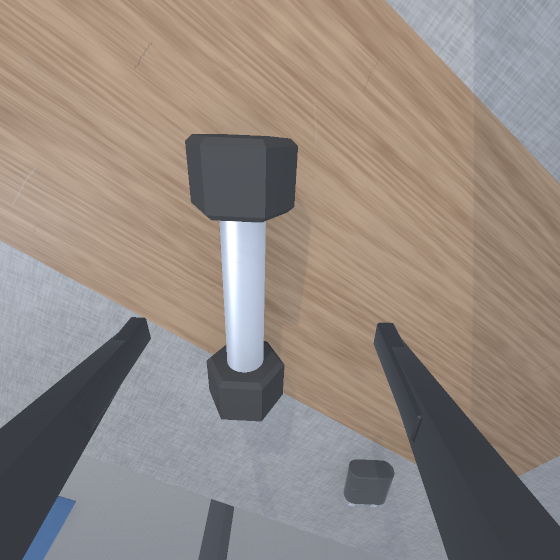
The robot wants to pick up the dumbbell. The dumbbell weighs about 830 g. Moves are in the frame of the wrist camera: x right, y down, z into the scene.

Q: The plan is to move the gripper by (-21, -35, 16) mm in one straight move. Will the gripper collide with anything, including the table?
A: No
